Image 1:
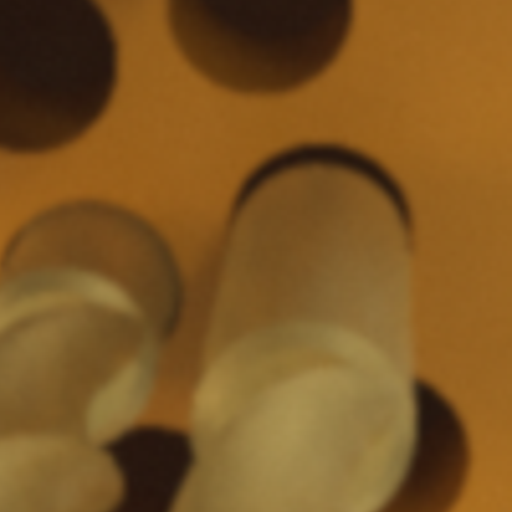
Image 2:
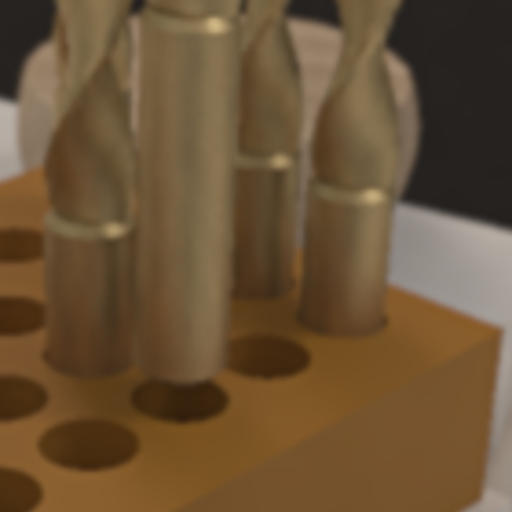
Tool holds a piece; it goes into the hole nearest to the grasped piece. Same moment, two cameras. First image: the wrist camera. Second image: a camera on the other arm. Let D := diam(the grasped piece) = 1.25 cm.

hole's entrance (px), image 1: (320, 234)
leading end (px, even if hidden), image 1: (319, 249)
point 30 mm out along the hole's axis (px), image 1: (310, 332)
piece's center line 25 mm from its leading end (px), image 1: (311, 333)
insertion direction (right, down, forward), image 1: [0.00, -0.26, 0.97]
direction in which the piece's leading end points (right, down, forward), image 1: [0.00, -0.26, 0.97]
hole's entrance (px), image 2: (180, 398)
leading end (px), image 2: (180, 367)
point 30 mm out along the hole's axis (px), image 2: (186, 191)
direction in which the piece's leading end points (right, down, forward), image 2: [-0.02, 0.86, 0.51]
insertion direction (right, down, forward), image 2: [-0.02, 0.86, 0.51]
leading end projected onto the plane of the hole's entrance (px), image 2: (179, 398)
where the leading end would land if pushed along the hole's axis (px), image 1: (320, 235)
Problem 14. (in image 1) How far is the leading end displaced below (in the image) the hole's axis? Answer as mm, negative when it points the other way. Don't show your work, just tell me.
0.1
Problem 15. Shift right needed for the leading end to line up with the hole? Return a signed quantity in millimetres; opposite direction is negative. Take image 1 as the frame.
0.0
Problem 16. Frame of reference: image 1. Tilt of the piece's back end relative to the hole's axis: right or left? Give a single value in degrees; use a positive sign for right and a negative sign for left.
0.1
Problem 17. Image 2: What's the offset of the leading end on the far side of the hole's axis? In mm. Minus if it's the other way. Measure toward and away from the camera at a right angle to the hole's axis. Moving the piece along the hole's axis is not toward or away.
0.0
